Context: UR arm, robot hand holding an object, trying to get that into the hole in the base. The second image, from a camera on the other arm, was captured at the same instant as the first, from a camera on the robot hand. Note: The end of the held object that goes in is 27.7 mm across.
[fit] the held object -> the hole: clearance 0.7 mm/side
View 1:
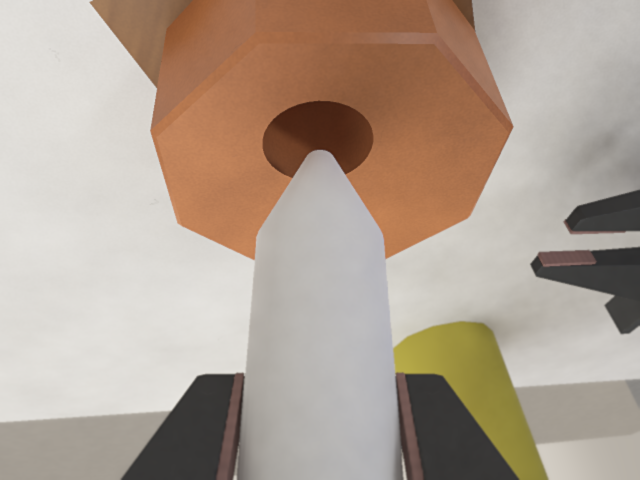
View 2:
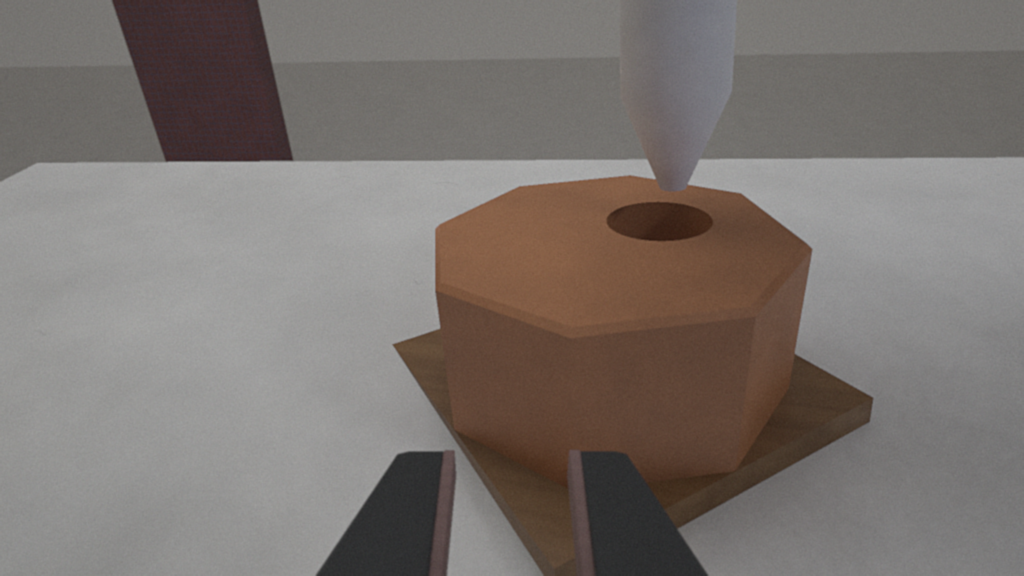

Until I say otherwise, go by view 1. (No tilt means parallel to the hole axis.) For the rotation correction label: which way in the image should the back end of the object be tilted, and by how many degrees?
Right, 4°

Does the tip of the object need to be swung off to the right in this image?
No.

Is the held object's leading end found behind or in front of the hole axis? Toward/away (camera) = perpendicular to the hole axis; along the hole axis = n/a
In front

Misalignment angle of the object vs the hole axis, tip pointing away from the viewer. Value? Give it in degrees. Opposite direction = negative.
0

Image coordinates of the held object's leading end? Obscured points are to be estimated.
[320, 159]

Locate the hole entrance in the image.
[318, 144]

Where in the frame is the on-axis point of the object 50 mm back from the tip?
[320, 354]

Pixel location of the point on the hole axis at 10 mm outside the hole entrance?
[320, 173]

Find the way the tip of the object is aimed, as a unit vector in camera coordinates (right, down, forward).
[0.00, -0.83, 0.56]

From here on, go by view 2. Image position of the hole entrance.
[658, 220]

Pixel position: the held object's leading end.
[672, 187]

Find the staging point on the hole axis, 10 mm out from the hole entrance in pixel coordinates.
[660, 185]

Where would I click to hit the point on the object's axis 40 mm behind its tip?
[676, 30]

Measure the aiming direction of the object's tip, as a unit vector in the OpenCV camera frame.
[0.08, 0.91, 0.40]

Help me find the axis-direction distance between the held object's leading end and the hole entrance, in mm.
8.9 mm

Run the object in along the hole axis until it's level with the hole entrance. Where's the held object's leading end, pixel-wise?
[671, 218]

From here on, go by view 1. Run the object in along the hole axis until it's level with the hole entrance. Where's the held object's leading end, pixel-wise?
[317, 134]
